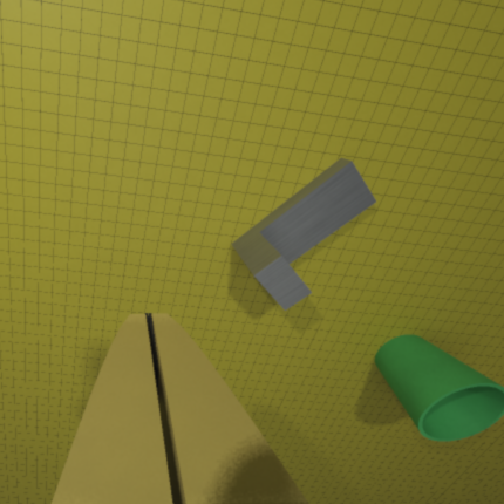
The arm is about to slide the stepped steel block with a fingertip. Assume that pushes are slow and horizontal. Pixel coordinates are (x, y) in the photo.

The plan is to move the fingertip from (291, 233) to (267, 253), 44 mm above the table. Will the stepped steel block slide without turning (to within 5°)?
No.
